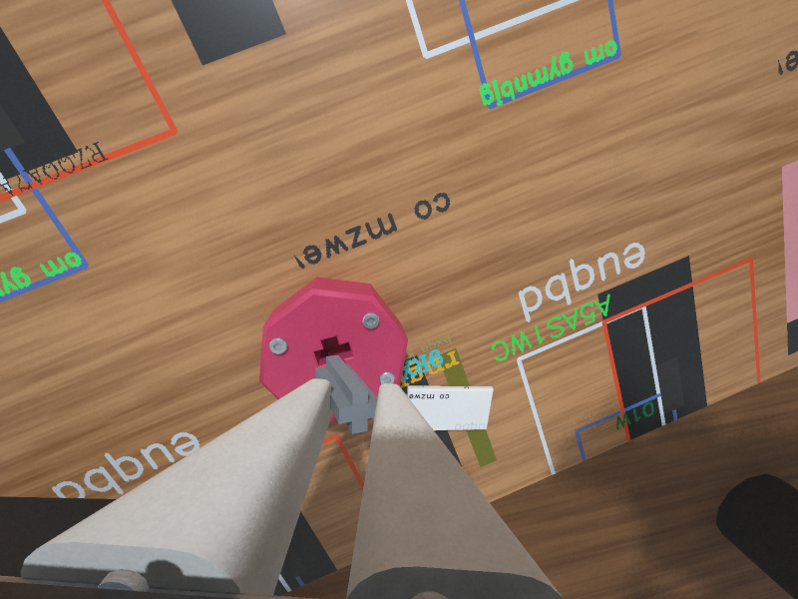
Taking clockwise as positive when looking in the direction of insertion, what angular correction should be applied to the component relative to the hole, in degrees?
-17°
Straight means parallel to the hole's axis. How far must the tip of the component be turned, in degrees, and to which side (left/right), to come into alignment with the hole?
16 degrees, right
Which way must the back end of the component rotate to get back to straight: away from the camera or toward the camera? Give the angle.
Away from the camera, 7°
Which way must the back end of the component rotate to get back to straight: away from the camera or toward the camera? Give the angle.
Away from the camera, 7°
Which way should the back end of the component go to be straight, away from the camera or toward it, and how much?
Away from the camera, 7 degrees.
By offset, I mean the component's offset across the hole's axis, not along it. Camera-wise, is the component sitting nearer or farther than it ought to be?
farther
